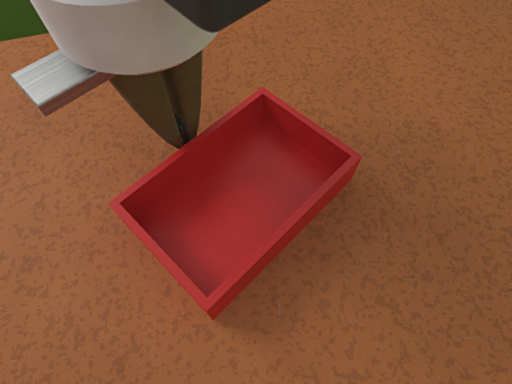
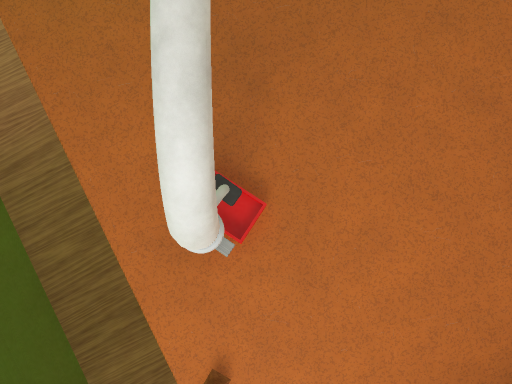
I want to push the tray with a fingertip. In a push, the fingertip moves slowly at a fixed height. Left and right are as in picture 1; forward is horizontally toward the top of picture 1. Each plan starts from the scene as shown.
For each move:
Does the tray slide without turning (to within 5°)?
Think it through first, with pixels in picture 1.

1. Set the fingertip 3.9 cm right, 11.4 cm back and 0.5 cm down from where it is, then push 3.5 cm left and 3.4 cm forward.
Center of mass: [240, 193]
Path: [240, 346] to [172, 271]
Looking along the push, its line passes 5.4 cm left of the center of mass.
Pushing on the left turns it clockwise.
Answer: No

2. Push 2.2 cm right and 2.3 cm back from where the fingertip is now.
Center of mass: [240, 193]
Path: [180, 136] to [215, 168]
The line of the push goes through the center of mass.
That leaves almost no lever to turn it.
Answer: Yes

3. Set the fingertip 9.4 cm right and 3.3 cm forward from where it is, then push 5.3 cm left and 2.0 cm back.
Center of mass: [240, 193]
Path: [331, 94] to [248, 119]
Looking along the push, its line passes 4.6 cm right of the center of mass.
Pushing on the right turns it counterclockwise.
Answer: No

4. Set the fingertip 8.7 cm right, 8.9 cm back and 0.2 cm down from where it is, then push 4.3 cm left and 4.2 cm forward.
Center of mass: [240, 193]
Path: [344, 288] to [253, 208]
Looking along the push, its line passes 0.2 cm left of the center of mass.
That leaves almost no lever to turn it.
Answer: Yes

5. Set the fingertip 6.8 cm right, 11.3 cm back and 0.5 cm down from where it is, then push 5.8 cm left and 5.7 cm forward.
Center of mass: [240, 193]
Path: [307, 343] to [189, 225]
Looking along the push, its line passes 3.2 cm left of the center of mass.
Pushing on the left turns it clockwise.
Answer: No
